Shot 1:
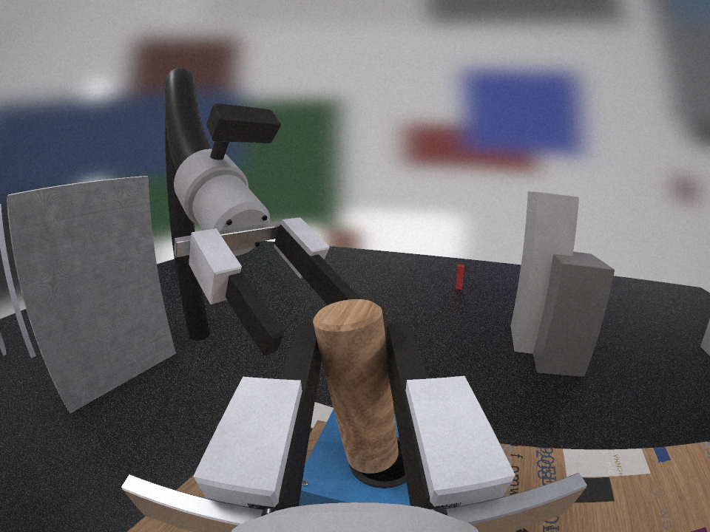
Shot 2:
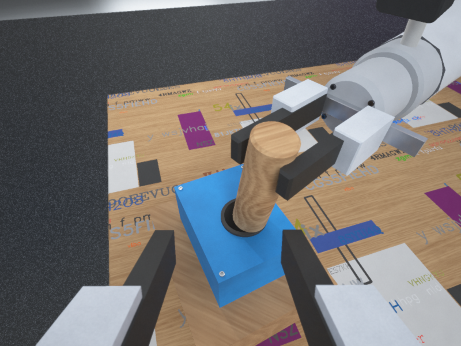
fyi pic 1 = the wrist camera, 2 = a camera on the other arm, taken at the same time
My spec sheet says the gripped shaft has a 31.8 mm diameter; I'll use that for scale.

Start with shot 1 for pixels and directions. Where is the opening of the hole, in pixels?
(383, 458)
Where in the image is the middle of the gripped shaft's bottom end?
(372, 455)
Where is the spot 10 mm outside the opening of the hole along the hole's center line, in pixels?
(384, 448)
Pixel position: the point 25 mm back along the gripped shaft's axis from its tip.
(367, 429)
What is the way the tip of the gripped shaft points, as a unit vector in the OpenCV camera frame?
[0.15, 0.96, 0.26]
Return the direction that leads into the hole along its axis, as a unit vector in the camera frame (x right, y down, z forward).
[0.00, 0.96, 0.27]
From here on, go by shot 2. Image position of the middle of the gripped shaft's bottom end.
(249, 217)
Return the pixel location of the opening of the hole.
(244, 215)
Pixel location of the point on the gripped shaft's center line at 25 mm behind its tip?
(254, 202)
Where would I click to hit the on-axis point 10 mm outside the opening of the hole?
(244, 208)
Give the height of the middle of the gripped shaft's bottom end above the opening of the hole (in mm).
3.8
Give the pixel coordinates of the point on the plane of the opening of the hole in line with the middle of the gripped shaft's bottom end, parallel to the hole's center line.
(249, 219)
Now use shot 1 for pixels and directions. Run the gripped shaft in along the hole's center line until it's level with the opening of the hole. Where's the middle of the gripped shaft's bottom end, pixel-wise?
(372, 459)
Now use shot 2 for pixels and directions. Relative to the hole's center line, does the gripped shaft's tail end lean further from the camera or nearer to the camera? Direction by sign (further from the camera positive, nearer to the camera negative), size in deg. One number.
-6
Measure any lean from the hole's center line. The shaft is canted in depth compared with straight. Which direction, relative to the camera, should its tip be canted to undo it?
Toward the camera
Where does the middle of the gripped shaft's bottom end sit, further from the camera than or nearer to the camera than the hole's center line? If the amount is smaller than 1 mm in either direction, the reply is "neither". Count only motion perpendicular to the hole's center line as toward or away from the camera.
nearer
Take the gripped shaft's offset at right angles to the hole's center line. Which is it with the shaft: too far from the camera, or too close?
Too close to the camera, 4.6 mm.
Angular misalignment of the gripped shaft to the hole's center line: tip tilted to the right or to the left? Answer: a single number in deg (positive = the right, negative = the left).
-6
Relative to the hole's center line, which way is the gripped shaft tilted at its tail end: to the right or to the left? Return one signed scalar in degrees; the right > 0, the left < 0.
6
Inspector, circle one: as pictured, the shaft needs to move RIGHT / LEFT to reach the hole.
Left
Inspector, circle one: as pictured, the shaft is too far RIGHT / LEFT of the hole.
Right
